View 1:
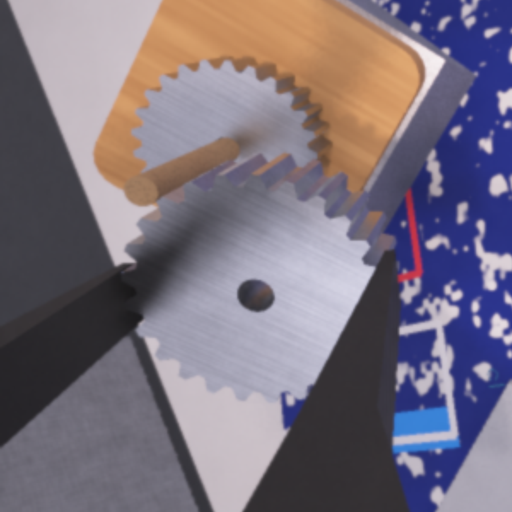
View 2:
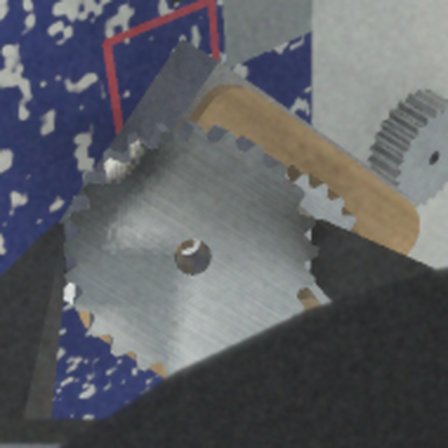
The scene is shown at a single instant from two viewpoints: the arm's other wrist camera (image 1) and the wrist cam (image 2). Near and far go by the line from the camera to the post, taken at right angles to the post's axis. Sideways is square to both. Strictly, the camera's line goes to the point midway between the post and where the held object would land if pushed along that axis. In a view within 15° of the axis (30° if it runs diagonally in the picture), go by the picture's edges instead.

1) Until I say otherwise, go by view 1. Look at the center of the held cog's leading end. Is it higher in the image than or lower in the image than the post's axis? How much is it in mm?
lower, 31 mm
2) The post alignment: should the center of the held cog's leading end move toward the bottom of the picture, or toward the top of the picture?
up
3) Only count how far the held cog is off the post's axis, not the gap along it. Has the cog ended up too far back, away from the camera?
No
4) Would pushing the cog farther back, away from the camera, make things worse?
No
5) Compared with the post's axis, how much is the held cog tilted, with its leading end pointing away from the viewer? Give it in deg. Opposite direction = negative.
-2
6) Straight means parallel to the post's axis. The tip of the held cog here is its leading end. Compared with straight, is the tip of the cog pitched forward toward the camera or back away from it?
The tip is pitched forward toward the camera.
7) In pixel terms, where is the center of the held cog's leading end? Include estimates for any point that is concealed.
(286,260)
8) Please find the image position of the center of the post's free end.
(140,191)
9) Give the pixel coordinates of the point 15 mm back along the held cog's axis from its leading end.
(260,290)
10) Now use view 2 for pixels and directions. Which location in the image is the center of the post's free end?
(308,312)
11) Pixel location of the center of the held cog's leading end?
(184,238)
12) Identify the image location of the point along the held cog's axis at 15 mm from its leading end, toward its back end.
(191,254)
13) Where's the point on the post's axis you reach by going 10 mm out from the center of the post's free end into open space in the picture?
(318,327)
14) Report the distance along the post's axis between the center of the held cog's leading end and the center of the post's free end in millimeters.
1 mm
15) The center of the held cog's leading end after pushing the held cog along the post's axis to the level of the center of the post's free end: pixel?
(183,237)
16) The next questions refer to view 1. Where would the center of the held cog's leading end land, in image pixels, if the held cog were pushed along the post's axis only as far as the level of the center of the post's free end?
(287,259)
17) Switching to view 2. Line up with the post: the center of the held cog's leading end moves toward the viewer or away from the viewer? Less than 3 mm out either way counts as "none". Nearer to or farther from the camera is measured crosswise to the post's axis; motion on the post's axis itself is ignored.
away
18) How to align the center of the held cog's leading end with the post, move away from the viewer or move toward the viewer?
away
